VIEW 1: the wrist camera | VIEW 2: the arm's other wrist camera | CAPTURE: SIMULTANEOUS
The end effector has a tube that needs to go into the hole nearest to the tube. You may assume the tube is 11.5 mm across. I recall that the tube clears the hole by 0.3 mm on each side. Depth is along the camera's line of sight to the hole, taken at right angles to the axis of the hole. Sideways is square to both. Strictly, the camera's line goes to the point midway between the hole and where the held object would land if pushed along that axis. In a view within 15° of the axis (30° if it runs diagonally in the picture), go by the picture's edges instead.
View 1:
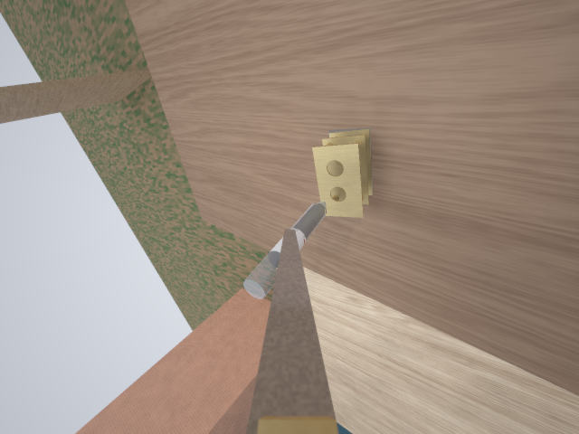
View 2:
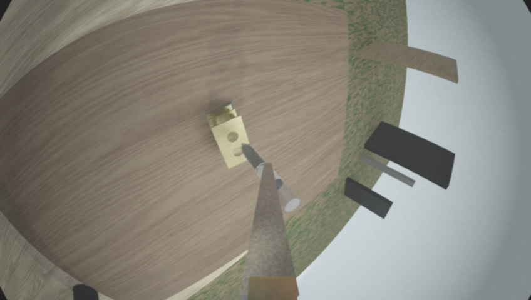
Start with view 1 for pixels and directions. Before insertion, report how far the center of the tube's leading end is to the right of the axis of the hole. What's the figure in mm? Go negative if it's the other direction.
-5
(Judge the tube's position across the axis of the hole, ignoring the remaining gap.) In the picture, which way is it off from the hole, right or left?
left
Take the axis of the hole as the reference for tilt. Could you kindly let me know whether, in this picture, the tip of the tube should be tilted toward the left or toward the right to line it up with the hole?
The tip should be tilted toward the left.
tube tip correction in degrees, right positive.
-3
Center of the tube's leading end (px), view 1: (324, 203)
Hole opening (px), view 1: (338, 194)
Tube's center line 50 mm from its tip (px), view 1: (289, 245)
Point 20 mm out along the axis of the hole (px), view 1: (329, 207)
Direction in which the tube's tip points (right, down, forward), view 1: [0.47, -0.49, 0.73]
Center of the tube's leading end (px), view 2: (242, 144)
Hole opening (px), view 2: (232, 136)
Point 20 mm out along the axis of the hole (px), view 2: (238, 146)
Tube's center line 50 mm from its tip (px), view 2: (267, 174)
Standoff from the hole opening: 17 mm
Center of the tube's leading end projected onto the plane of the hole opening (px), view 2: (237, 136)
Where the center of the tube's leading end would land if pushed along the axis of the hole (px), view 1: (331, 192)
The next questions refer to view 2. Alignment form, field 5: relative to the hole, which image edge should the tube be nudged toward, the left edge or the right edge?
Left edge
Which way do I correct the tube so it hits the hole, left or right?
left
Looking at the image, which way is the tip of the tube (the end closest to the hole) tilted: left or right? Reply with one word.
left
